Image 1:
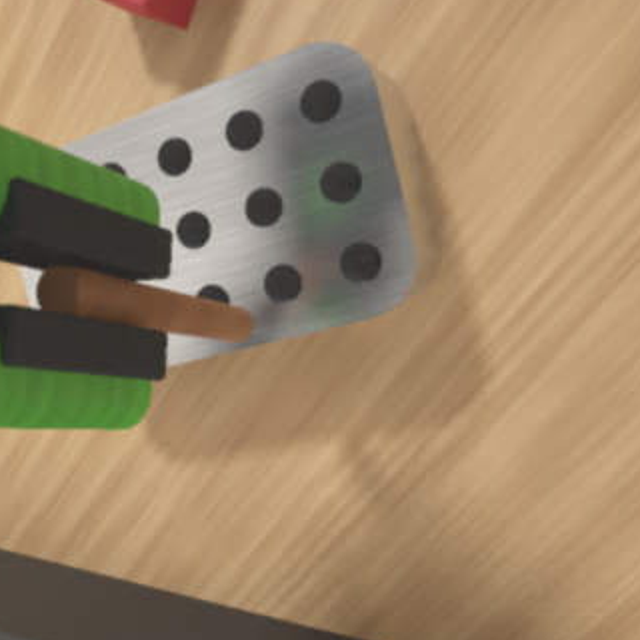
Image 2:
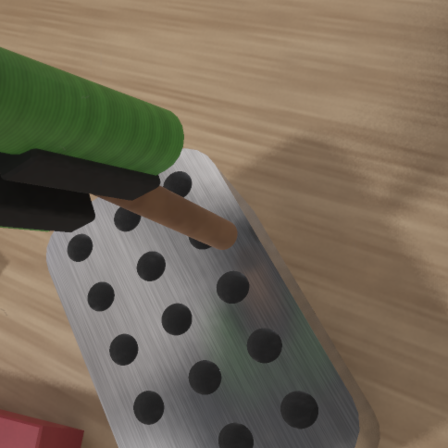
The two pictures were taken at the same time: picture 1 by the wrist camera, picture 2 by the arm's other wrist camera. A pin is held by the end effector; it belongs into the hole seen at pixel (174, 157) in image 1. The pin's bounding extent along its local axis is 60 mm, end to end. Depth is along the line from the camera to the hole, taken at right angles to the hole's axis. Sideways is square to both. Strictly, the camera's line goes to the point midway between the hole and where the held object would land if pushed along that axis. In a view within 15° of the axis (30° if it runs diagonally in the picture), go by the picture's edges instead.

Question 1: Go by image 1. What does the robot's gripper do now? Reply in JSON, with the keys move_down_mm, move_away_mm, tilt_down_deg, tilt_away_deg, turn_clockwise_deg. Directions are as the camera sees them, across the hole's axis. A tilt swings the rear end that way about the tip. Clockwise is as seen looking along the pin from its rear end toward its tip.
{"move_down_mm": -30.8, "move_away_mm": 14.3, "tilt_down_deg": 10, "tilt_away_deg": 0, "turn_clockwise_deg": 0}

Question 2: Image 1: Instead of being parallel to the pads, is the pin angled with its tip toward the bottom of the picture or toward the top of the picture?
up
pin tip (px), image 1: [237, 324]
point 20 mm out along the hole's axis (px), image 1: [126, 150]
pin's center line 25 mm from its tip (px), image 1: [180, 313]
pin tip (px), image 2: [224, 235]
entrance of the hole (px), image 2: [123, 349]
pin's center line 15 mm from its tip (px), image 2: [187, 218]
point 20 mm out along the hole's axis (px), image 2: [81, 334]
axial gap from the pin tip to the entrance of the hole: 9.1 mm
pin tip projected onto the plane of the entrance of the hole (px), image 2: [236, 247]
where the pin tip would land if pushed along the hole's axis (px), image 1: [254, 318]
